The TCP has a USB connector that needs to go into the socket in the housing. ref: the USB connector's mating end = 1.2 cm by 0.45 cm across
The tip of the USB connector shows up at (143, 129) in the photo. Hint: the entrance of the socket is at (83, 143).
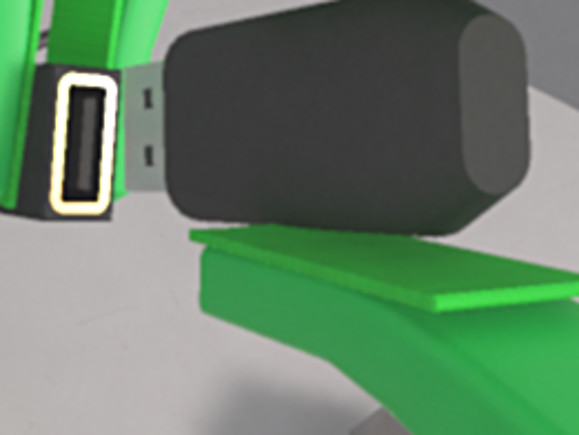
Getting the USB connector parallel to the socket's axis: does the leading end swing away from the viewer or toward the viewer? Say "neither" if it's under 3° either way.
toward

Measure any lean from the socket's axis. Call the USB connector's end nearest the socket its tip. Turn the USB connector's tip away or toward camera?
toward

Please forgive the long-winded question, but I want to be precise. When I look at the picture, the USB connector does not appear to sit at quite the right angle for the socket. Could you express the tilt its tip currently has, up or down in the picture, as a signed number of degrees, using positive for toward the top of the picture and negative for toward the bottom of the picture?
-3°

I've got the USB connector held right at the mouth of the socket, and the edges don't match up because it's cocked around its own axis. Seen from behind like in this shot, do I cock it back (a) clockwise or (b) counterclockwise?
a

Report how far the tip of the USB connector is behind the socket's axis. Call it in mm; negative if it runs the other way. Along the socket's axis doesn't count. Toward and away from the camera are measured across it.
-1.6

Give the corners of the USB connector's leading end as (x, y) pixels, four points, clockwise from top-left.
(121, 66), (163, 67), (165, 190), (123, 192)

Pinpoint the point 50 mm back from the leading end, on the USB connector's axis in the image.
(491, 104)

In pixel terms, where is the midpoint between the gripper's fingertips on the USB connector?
(267, 108)

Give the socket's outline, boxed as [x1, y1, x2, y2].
[58, 82, 108, 204]

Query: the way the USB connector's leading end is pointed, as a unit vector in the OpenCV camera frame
[-0.49, 0.10, 0.87]

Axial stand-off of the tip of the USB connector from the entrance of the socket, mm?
13.2 mm

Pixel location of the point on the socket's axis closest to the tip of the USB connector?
(156, 149)

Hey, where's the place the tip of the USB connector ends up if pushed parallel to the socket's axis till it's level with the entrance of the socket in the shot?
(72, 124)
